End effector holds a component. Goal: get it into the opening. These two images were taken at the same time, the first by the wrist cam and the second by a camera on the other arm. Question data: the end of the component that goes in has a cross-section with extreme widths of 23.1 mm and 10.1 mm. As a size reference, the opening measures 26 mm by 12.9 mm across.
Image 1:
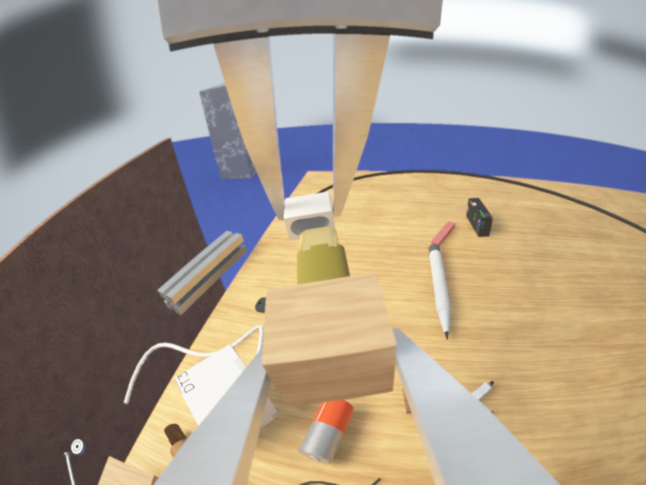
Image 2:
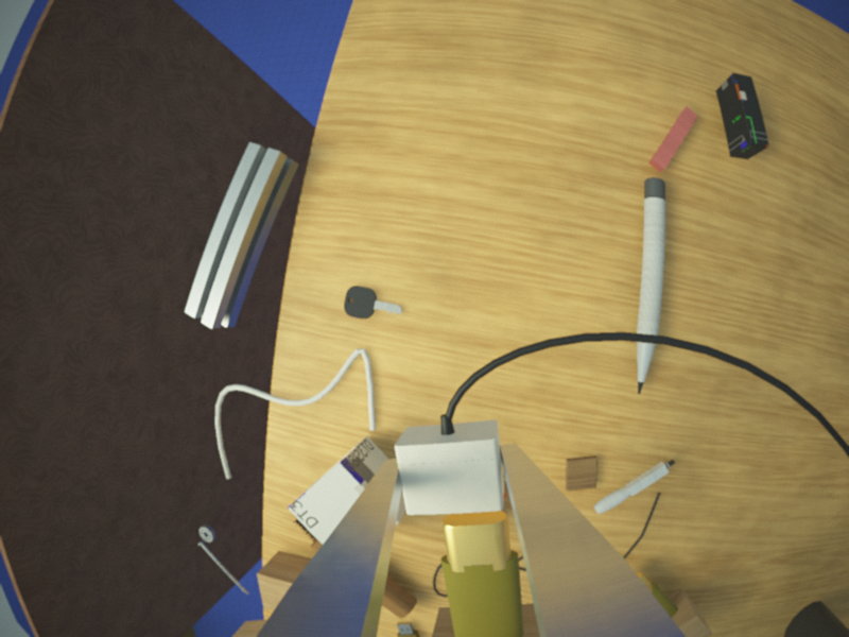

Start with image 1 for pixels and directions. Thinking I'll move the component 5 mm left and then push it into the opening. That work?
Yes. It's already straight, so go ahead.
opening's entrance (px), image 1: [310, 226]
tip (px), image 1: [318, 234]
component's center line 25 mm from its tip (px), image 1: [321, 260]
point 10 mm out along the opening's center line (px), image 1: [310, 235]
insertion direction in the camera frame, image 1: [-0.06, -0.61, 0.79]
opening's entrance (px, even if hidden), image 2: [457, 499]
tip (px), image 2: [474, 518]
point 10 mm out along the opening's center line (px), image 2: [460, 523]
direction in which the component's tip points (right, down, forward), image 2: [-0.15, -0.99, -0.04]
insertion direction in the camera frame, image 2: [-0.14, -0.99, -0.06]
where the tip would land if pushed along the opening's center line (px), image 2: [471, 497]
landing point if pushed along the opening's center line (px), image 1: [317, 226]

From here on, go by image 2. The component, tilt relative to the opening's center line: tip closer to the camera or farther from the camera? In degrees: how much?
1° farther
